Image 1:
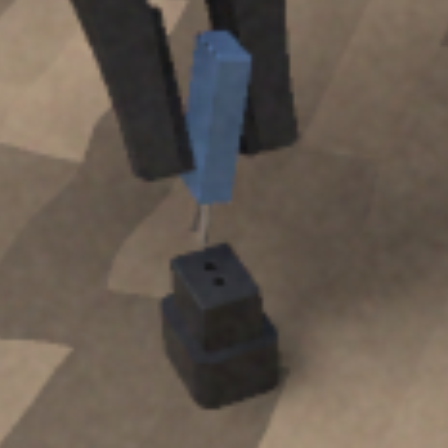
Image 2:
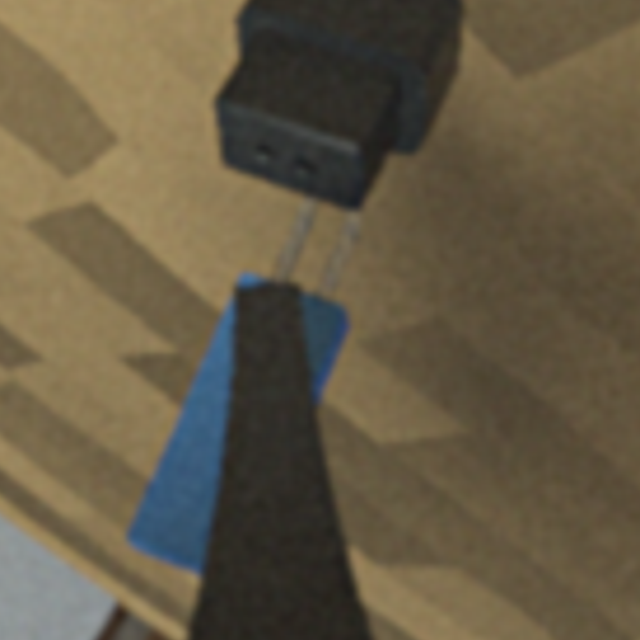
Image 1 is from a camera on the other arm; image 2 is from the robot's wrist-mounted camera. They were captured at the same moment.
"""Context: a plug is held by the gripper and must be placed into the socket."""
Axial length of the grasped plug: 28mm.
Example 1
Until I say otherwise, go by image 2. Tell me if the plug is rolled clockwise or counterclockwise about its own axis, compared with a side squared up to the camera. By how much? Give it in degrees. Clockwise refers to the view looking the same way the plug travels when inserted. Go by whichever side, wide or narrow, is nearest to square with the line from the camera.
Unclear from this view: probably between 6 degrees clockwise and 27 degrees counterclockwise. I'd look again from closer, or from another side.
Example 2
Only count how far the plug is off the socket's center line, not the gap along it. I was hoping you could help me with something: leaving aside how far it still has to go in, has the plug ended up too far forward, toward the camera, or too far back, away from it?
forward
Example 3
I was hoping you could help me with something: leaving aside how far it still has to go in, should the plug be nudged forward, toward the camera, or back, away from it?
back
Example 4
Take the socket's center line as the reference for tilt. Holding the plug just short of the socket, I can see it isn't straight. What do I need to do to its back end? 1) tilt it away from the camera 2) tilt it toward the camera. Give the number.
2
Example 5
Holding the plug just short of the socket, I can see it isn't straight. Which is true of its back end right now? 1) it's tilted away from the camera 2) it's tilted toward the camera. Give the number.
1
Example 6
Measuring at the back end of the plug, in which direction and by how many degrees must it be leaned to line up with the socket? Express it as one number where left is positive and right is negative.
+6°
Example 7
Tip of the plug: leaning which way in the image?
Left
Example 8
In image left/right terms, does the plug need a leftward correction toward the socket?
Yes
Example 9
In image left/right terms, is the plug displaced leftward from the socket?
No
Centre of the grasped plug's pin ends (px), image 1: (197, 235)
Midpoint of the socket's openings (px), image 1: (214, 273)
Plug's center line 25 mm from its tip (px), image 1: (220, 67)
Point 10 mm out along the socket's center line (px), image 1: (210, 213)
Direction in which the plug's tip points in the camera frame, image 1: [-0.14, 0.83, 0.54]
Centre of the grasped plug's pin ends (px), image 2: (333, 209)
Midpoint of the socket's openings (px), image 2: (285, 160)
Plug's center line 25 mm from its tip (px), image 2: (201, 524)
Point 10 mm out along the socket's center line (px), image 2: (226, 262)
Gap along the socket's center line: 3 mm
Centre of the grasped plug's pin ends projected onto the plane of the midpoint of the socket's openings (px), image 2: (348, 181)
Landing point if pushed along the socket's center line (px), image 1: (198, 252)
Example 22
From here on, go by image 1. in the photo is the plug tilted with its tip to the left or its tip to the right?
left
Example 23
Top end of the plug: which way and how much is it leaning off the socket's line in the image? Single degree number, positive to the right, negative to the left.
11°
